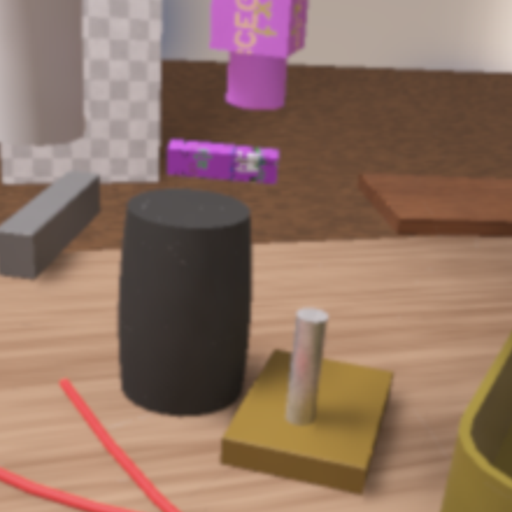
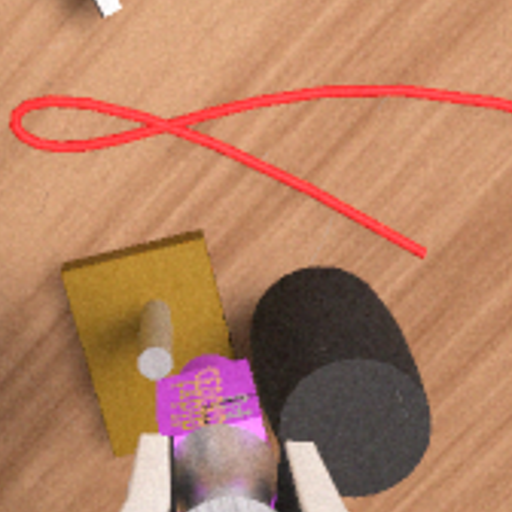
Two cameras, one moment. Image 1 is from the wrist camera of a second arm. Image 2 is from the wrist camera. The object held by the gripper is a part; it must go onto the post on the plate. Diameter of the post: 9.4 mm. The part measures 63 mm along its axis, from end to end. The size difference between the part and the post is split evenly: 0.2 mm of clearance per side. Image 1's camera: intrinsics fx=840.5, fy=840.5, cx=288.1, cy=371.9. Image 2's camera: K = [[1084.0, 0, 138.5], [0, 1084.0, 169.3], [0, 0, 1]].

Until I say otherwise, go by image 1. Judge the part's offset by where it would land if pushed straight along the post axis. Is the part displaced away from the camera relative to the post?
No
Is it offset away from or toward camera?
Toward
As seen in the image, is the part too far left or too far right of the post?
Too far left
